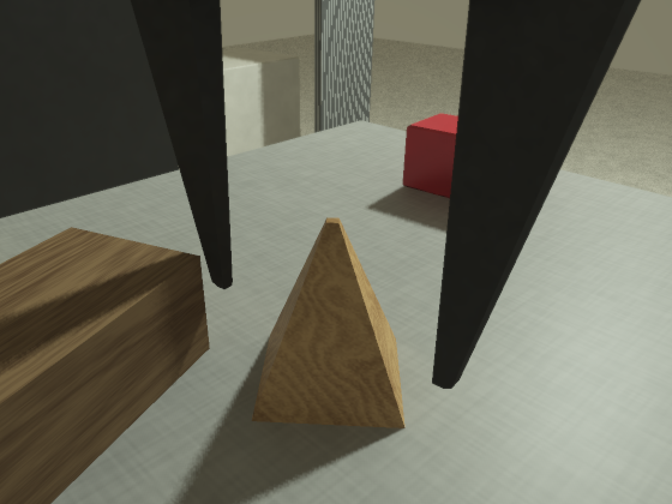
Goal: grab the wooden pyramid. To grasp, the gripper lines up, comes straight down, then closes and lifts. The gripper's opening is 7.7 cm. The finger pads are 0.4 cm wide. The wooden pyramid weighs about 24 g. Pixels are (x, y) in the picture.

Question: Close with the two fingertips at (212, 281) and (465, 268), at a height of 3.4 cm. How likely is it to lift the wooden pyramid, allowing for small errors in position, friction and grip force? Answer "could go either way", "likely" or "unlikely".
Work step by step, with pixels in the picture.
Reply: Way in: clear.
The fingers overlap it by 1.7 cm from their tips.
Width at the pads: 1.9 cm
Once gripped, the pads press on it about 20° from head-on.
Weight: about 24 g
Center of mass: (330, 338), 0.6 cm horizontally from the middle of where it's gripped
The pads can hold that.
Answer: likely
